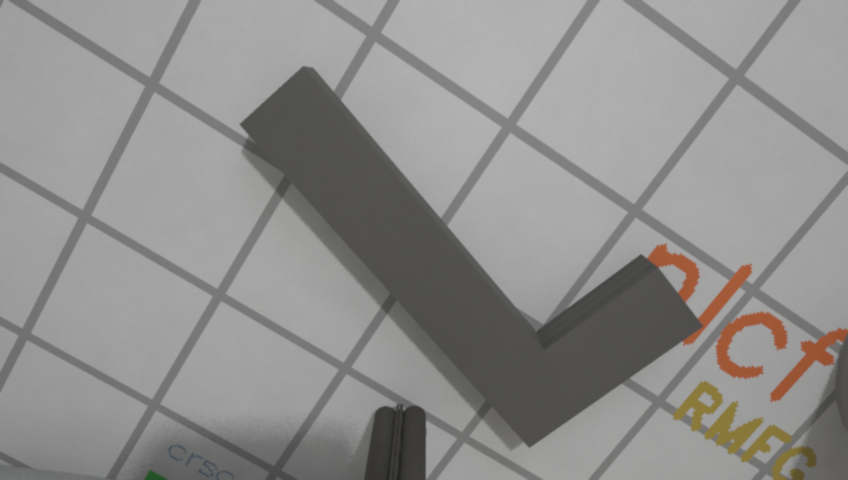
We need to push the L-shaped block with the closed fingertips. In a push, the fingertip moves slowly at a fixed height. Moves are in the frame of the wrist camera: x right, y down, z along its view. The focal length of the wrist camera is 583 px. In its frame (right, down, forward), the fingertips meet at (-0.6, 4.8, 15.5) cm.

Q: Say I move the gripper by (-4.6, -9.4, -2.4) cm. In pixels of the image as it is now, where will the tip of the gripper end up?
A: (190, 36)

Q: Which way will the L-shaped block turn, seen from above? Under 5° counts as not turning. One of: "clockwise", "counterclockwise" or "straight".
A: straight

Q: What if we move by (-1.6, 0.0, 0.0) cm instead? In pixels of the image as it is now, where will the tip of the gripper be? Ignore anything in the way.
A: (340, 420)

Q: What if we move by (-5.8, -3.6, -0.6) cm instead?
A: (173, 286)

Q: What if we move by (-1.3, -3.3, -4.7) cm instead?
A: (317, 319)
